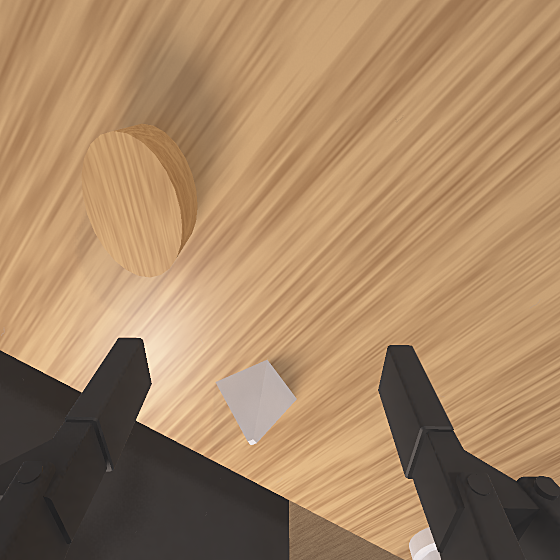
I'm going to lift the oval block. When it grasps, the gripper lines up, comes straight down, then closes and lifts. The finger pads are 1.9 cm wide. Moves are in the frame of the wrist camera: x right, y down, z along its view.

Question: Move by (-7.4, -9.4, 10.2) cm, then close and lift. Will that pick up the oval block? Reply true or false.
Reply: true
